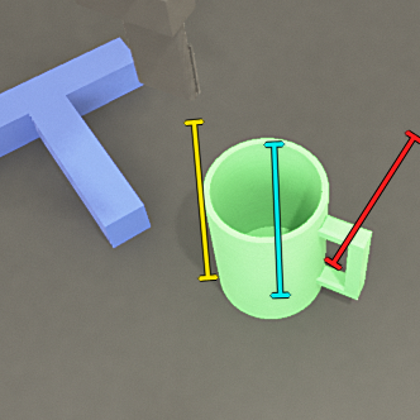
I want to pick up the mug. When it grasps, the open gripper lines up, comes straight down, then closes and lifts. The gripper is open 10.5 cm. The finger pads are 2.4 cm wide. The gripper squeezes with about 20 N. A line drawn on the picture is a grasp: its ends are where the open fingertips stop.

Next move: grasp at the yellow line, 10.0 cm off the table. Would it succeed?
No.
